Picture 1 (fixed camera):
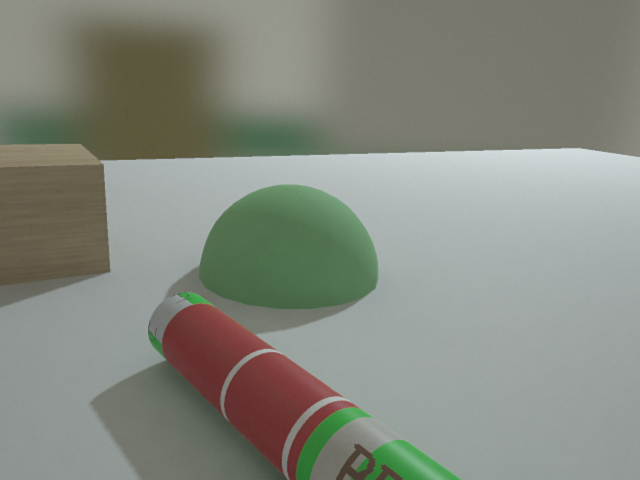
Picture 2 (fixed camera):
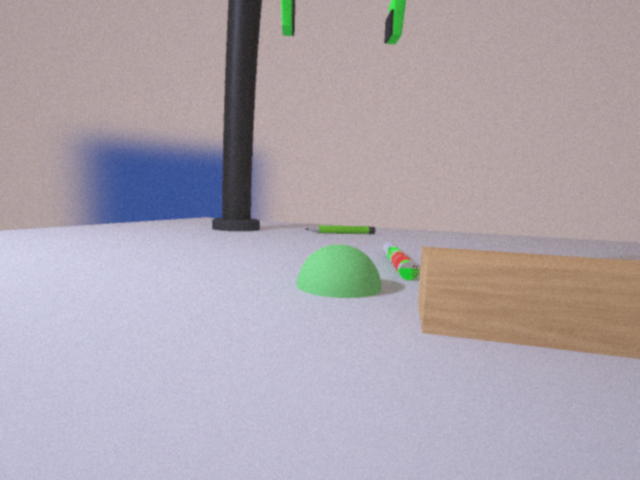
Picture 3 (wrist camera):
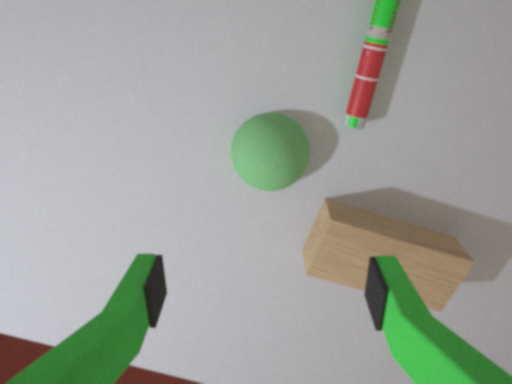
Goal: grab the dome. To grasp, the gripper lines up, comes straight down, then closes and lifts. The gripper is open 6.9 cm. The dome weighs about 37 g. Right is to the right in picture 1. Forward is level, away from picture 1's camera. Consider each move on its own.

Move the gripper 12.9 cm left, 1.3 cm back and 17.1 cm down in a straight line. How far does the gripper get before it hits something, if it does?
About 18.7 cm

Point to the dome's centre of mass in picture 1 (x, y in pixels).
[290, 241]

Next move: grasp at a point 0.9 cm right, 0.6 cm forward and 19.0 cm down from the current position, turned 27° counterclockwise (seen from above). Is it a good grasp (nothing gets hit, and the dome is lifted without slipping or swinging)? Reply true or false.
false
